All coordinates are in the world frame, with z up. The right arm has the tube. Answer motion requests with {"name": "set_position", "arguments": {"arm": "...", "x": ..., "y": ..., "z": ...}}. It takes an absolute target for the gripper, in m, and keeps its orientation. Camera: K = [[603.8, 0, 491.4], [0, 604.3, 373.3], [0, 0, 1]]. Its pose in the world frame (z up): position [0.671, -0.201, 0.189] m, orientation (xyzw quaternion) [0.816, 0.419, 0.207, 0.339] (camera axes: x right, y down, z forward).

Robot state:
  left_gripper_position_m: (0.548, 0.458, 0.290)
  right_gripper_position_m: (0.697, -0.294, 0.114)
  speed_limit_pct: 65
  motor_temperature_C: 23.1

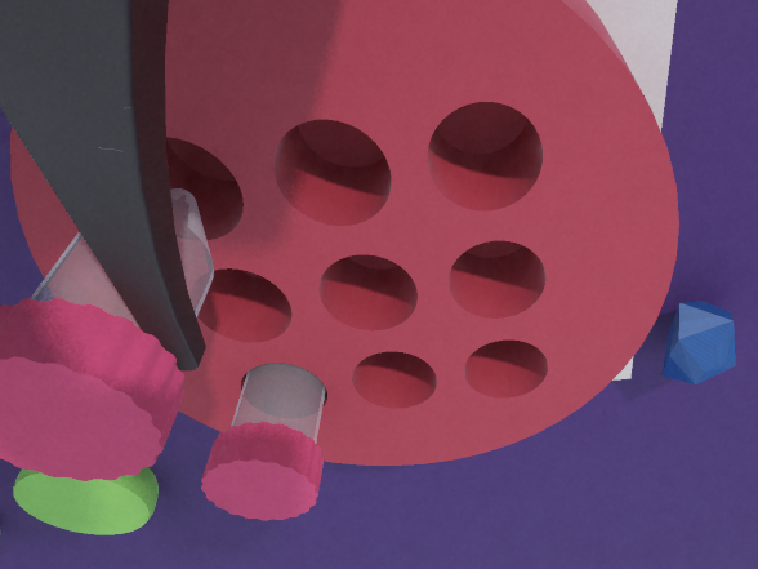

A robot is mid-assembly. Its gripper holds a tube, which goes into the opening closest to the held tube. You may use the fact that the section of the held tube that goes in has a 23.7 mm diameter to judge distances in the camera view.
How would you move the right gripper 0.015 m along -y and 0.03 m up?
{"name": "set_position", "arguments": {"arm": "right", "x": 0.697, "y": -0.309, "z": 0.144}}
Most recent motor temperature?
23.1 C
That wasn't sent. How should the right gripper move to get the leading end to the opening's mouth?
{"name": "set_position", "arguments": {"arm": "right", "x": 0.696, "y": -0.294, "z": 0.112}}
